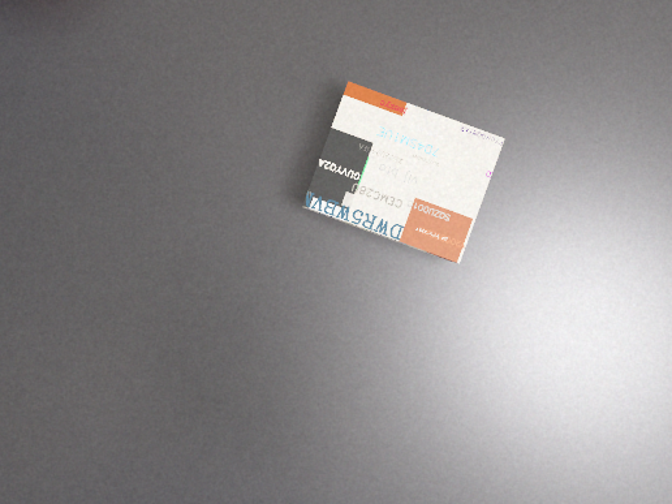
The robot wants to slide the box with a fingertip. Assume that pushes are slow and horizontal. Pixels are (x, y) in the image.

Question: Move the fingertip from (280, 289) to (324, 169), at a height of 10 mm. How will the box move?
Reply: It slides, and turns clockwise by about 30° (seen from above).
